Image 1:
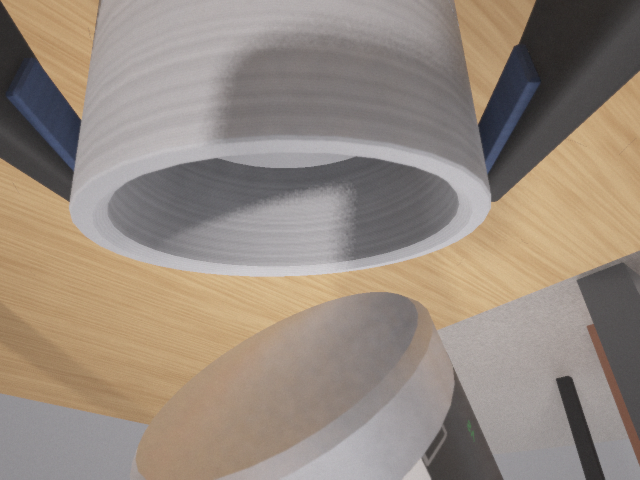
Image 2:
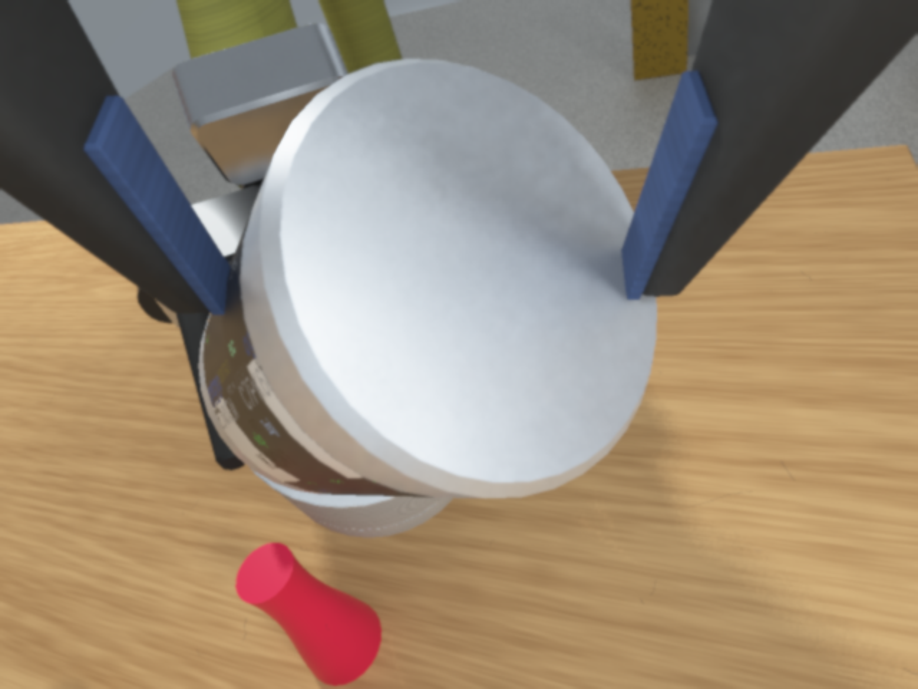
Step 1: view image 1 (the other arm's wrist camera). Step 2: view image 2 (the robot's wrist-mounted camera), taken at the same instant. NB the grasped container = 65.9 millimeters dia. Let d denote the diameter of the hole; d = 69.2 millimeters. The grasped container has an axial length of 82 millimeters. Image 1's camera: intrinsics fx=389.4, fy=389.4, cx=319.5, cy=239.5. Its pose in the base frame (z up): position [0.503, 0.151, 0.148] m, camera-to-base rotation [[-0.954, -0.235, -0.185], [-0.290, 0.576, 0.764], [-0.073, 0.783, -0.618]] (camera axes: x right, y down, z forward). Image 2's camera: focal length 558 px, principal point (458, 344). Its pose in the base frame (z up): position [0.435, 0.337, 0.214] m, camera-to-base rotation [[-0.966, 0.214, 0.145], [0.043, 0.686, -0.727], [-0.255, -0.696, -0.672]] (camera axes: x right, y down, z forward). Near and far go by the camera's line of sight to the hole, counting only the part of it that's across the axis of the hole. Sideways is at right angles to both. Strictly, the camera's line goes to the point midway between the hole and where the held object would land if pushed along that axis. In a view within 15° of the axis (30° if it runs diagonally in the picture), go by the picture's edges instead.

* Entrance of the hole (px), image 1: (290, 238)
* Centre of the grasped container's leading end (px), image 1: (280, 362)
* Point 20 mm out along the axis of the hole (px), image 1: (292, 335)
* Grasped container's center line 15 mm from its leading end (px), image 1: (310, 421)
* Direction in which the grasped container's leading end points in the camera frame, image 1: [-0.42, -0.90, -0.12]
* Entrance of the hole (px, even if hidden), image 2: (353, 377)
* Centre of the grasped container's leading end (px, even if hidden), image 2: (333, 367)
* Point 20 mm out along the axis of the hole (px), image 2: (341, 348)
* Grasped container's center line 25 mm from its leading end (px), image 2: (365, 346)
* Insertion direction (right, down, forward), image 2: [0.01, 0.47, 0.88]
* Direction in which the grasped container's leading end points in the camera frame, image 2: [-0.48, 0.22, 0.85]
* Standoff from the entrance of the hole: 25.1 mm
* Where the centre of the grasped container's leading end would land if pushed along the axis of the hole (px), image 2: (350, 402)
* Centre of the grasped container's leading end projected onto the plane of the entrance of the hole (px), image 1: (277, 249)

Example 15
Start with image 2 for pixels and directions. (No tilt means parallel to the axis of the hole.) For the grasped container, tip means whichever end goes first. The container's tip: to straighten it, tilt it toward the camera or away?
Toward, by 26°.

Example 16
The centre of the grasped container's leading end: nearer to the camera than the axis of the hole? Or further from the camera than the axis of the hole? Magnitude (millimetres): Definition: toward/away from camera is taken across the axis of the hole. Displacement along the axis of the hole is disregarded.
7.3 mm nearer

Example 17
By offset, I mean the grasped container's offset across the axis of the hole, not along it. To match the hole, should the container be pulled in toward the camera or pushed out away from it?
Pushed out

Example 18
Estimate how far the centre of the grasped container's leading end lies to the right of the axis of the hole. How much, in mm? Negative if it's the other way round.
-4.0

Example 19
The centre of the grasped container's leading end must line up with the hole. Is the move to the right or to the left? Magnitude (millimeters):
4.0 mm right

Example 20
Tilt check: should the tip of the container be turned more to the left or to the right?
right

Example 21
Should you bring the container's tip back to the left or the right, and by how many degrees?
The right, 20°
